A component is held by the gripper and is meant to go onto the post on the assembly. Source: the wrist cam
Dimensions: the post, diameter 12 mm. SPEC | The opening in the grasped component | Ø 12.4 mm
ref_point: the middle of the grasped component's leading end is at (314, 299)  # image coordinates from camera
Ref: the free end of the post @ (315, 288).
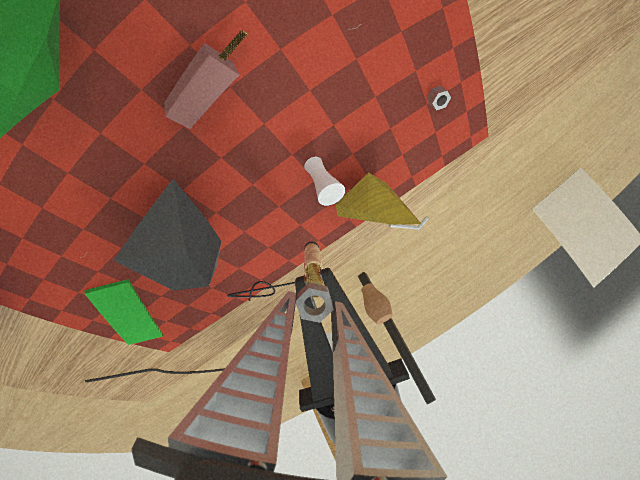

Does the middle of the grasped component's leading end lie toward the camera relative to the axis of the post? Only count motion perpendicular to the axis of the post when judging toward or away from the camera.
no
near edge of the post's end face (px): (314, 280)
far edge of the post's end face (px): (315, 297)
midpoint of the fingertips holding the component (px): (314, 302)
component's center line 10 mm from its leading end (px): (314, 305)
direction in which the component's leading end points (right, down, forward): [-0.04, -0.21, 0.98]
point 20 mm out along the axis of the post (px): (316, 300)
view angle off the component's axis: 22 deg
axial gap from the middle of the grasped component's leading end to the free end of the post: 8.8 mm
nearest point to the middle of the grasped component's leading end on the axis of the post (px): (315, 293)
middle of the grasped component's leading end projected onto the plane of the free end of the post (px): (313, 294)
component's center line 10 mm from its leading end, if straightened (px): (314, 305)
